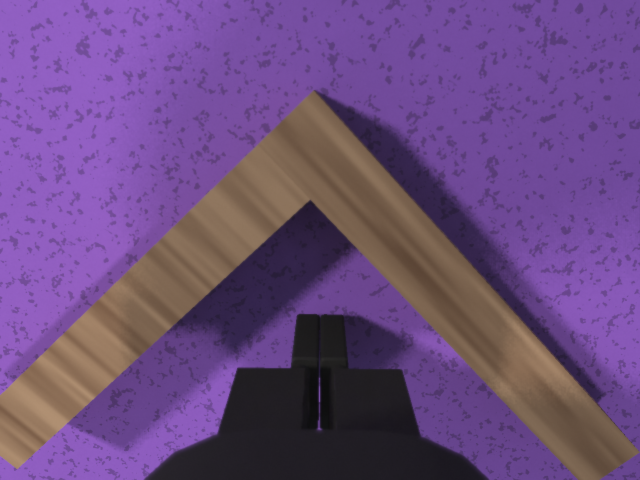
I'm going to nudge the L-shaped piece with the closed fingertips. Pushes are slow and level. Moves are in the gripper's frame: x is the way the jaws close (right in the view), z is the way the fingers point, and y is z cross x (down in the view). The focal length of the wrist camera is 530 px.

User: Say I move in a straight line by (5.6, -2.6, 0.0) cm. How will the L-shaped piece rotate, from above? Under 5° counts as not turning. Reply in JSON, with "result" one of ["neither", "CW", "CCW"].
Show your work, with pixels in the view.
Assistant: The push goes from (319, 345) to (535, 257).
In the view, it goes mostly right.
The center of mass is at (308, 298). Projected to the push's height, it's at (309, 290).
The push's line passes below the center of mass.
Pushing right, below the center of mass, turns it counterclockwise.
Answer: {"result": "CCW"}
